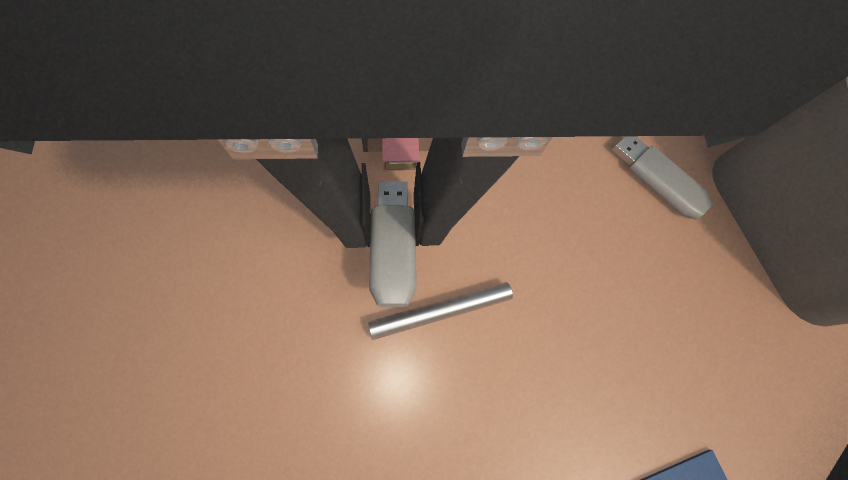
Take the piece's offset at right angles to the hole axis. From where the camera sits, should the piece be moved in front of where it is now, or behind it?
behind

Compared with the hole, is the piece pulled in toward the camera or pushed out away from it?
Pulled in

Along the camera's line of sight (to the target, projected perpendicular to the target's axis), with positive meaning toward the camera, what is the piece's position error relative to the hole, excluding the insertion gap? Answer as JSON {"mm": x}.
{"mm": 2.0}

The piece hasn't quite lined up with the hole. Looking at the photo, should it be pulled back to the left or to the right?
It should be pulled back to the right.

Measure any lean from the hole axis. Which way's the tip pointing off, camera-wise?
Away from the camera.
